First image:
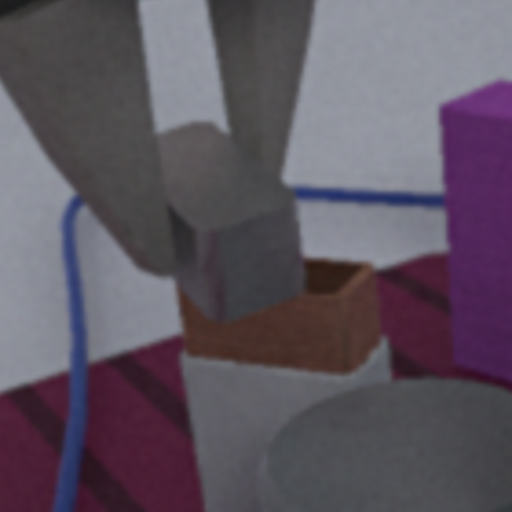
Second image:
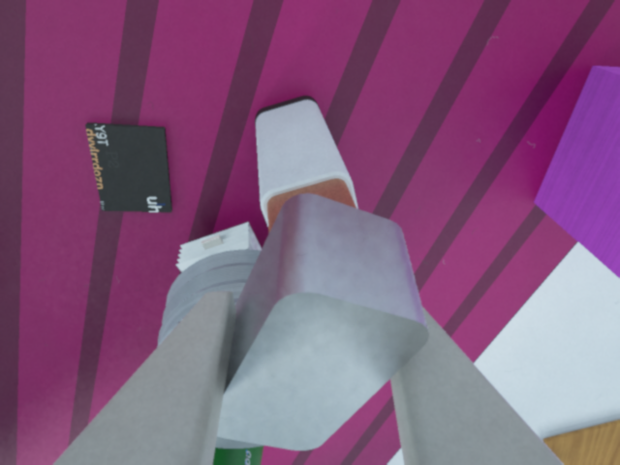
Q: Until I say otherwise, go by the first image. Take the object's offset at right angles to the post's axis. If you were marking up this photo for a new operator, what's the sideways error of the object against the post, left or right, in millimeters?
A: Left, 11 mm
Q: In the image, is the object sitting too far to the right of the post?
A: No
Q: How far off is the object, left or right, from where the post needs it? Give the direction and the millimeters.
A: 11 mm left
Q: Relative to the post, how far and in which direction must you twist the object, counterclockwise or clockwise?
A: Twist it 37° counterclockwise.
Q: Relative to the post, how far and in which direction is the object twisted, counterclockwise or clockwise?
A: It's twisted 37° clockwise.
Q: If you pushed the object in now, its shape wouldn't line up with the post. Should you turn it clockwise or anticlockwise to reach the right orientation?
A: Turn it anticlockwise.
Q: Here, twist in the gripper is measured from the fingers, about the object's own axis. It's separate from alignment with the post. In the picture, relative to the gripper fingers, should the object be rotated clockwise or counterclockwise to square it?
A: It should be rotated counterclockwise.
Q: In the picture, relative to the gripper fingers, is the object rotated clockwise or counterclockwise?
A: It's rotated clockwise.
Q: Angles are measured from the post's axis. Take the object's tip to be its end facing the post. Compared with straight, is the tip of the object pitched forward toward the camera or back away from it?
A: The tip is pitched back away from the camera.
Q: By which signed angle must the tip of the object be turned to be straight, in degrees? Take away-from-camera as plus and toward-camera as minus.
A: -10°
